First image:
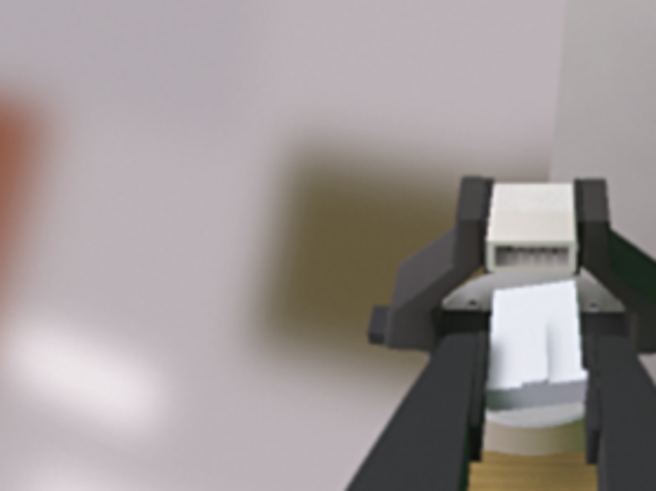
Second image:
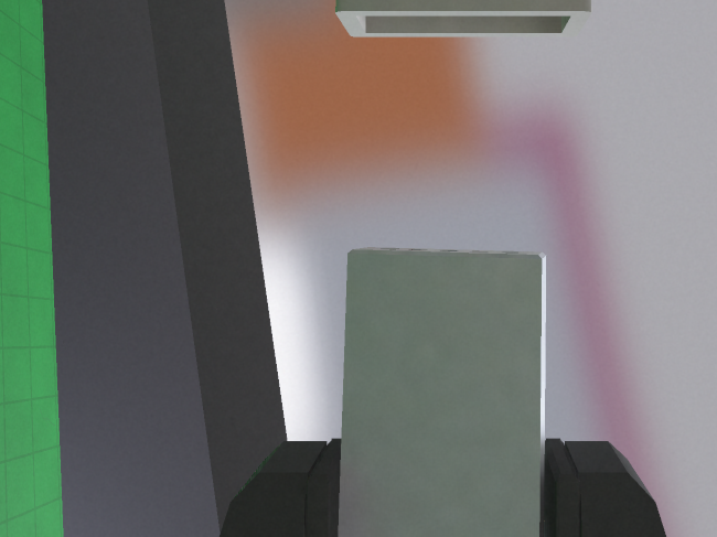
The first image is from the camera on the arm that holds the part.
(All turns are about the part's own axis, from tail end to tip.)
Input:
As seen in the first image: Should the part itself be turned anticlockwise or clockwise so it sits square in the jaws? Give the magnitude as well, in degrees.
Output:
10° clockwise
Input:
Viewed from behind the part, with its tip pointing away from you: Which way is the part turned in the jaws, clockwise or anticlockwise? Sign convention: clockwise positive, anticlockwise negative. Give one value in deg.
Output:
-10
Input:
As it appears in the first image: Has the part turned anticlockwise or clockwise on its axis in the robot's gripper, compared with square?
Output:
Anticlockwise
